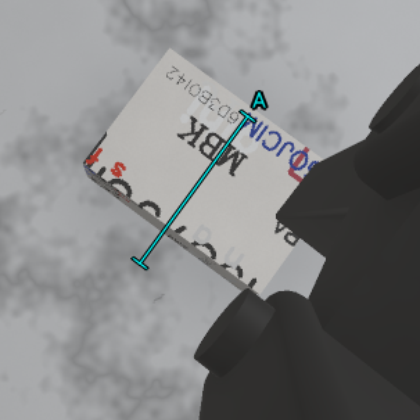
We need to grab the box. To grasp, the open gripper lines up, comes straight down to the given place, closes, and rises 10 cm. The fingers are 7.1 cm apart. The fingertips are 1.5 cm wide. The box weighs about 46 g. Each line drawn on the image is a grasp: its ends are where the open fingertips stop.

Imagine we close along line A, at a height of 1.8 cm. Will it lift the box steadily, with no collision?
Yes.
